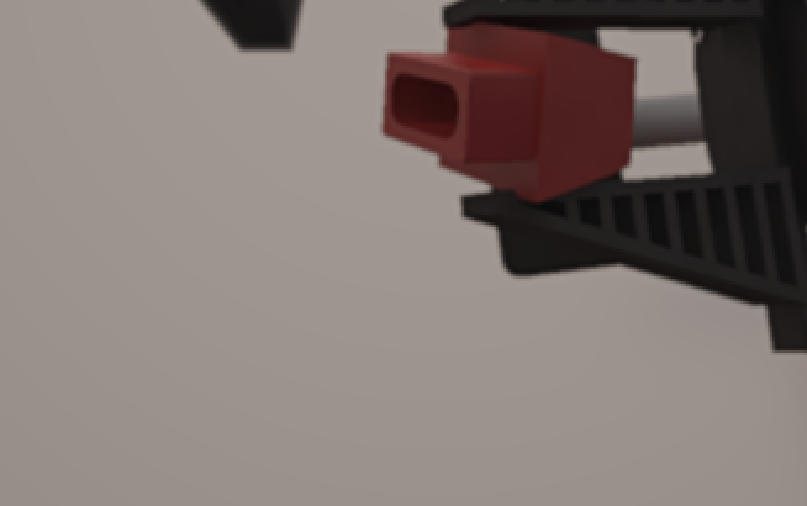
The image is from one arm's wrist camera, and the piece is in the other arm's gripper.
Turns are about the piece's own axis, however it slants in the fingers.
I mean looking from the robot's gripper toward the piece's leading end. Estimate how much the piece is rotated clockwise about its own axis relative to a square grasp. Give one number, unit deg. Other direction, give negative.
-17
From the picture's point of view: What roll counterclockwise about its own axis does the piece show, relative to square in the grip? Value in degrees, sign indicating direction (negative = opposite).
-17
